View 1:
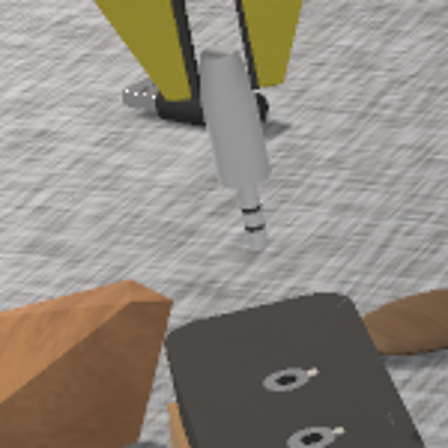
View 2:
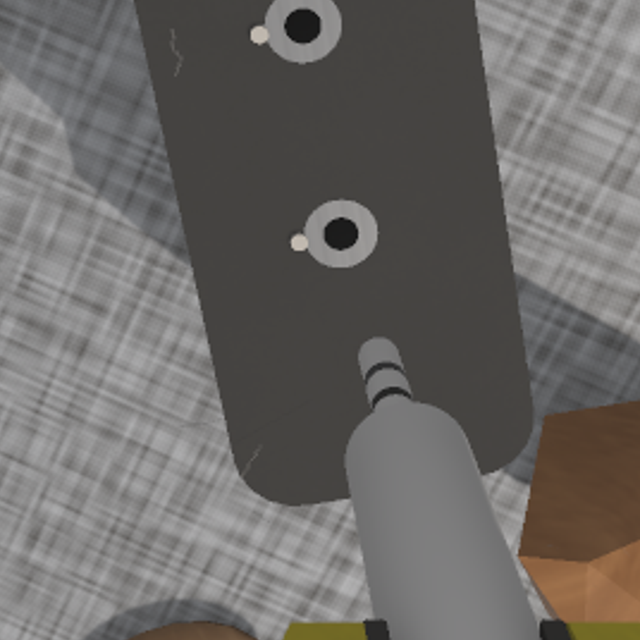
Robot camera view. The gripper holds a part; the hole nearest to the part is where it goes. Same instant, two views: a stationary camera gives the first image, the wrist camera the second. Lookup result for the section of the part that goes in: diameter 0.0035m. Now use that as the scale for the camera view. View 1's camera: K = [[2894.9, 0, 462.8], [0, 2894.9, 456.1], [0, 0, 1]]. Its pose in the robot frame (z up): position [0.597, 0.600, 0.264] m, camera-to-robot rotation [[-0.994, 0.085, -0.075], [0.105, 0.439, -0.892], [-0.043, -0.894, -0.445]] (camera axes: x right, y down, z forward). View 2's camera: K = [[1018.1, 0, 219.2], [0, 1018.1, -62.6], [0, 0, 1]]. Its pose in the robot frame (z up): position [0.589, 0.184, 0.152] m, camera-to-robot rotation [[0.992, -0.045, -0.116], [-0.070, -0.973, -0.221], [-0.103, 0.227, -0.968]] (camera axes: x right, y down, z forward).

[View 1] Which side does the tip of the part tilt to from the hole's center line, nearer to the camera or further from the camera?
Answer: further

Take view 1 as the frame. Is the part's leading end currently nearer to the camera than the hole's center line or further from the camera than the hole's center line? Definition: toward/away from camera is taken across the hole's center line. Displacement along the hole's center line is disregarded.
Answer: nearer

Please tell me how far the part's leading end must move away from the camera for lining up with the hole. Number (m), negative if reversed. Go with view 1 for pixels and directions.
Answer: 0.0034
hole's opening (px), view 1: (286, 380)
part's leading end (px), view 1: (259, 249)
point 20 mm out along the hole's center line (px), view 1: (266, 279)
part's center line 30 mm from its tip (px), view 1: (226, 92)
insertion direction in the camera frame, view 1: [0.15, 0.87, 0.46]
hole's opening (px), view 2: (340, 233)
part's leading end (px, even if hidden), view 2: (377, 352)
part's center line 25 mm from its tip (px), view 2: (440, 575)
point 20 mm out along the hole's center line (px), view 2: (365, 337)
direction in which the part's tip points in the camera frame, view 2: [-0.01, -0.16, 0.99]
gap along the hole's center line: 0.0275 m
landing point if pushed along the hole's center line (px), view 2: (340, 206)
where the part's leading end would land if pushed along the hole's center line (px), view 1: (287, 388)
